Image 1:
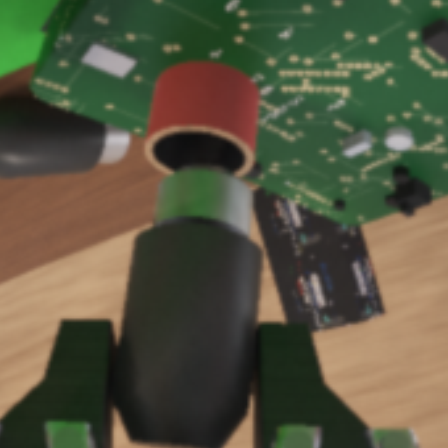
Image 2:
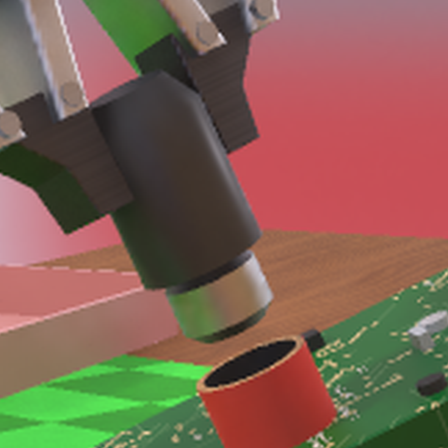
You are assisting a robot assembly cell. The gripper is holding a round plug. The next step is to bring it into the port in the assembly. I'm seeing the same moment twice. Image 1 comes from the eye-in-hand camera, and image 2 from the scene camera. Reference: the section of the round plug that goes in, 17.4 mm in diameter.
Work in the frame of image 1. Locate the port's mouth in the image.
[198, 155]
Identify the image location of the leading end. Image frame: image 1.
[207, 181]
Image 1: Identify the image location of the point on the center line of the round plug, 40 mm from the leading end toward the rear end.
[180, 396]
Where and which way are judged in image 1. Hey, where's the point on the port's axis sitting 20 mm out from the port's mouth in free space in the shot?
[186, 250]
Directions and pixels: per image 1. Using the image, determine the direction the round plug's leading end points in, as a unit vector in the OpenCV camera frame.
[0.11, -0.98, 0.17]
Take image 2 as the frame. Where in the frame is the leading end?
[233, 327]
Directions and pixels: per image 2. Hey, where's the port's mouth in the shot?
[249, 363]
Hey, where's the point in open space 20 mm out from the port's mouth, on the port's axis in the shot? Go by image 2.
[204, 267]
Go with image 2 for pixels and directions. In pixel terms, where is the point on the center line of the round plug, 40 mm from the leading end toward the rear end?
[143, 132]
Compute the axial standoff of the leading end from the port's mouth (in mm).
6.7 mm
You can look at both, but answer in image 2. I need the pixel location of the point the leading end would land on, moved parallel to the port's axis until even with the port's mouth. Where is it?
[248, 359]
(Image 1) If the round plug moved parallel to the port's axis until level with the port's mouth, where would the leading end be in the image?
[211, 150]
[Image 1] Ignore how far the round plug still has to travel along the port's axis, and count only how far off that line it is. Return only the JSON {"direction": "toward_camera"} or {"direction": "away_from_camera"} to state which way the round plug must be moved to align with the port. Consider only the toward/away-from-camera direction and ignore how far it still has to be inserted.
{"direction": "away_from_camera"}
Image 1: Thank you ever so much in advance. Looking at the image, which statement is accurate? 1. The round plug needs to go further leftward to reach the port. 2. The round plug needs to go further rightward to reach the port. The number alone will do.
1
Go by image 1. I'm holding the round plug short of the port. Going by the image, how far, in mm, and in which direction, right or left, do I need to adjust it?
2.2 mm, left
